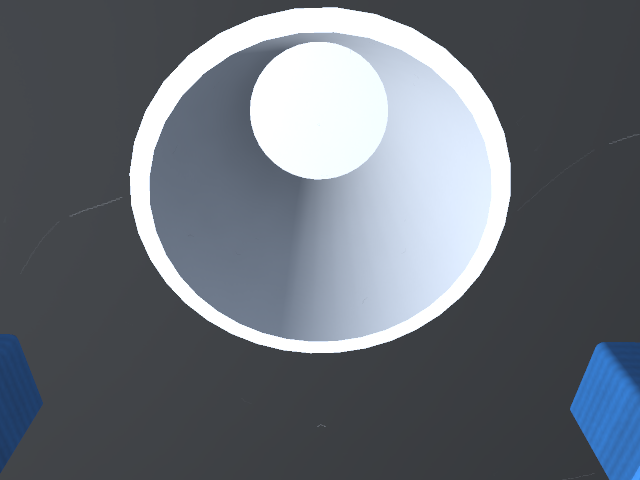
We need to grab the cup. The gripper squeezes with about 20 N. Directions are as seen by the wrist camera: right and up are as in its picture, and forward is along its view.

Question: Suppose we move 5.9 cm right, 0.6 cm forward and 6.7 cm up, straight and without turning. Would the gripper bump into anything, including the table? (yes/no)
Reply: yes

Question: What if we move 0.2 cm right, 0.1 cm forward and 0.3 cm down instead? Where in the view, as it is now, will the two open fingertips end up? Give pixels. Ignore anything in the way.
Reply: [45, 386] and [587, 392]

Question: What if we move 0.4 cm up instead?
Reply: [32, 347] and [581, 354]

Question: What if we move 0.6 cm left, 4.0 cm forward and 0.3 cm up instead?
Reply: [100, 319] and [477, 324]

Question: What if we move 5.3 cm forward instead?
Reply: [140, 321] and [484, 326]

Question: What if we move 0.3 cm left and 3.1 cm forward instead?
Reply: [93, 336] and [500, 341]

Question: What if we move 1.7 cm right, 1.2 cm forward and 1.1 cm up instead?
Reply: [147, 301] and [627, 308]
